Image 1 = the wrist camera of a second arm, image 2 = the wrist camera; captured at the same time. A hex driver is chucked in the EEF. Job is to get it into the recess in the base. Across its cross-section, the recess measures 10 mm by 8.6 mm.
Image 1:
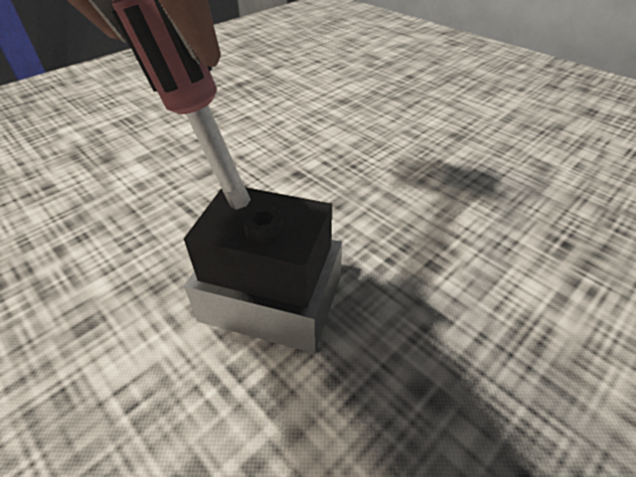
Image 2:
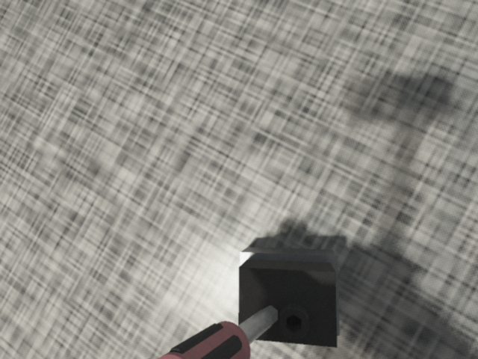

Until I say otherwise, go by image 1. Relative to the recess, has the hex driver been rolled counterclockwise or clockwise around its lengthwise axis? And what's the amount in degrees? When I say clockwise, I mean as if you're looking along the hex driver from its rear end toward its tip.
0°
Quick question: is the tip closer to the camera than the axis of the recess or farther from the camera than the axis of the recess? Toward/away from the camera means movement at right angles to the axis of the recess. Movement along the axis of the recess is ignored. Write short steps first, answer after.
Image 1: tip at (241, 204), recess at (262, 218)
Image 2: tip at (271, 313), recess at (293, 323)
Let g be the gap along the axis, d the offset away from image 1's camera, and s the offset to the right in image 1
s ≈ -8.5 mm
In image 1 it looks 7.5 mm out along the axis: 0.75 g + 0.66 d + 0.02 s = 7.5
In image 2 it looks -3.5 mm out along the axis: 0.34 g - 0.8 d - 0.5 s = -3.5
Solving: g = 1.2 mm, d = 10.2 mm
Answer: farther
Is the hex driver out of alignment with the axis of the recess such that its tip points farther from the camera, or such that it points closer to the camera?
closer
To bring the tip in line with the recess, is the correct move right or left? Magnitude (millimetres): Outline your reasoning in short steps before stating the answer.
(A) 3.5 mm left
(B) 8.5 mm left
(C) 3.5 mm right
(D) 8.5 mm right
Tip at (241, 204), recess at (262, 218)
Gap along the axis ≈ 1.2 mm
Pushed straight in, it lands at (241, 206)
Its miss has a component of 19.3 px left
Scale that way ≈ 2.27 px/mm
Offset = 19.3 / 2.27 = 8.5 mm
Answer: D
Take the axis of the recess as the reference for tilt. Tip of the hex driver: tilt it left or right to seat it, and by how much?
Left by 13°
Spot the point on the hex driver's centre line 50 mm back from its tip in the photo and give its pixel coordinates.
(191, 97)
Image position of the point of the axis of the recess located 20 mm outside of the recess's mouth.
(257, 181)
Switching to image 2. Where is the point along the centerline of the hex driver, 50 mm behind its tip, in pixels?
(228, 347)
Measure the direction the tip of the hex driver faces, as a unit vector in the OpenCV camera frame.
[0.46, 0.12, 0.88]
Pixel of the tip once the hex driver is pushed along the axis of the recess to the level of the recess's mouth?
(271, 313)
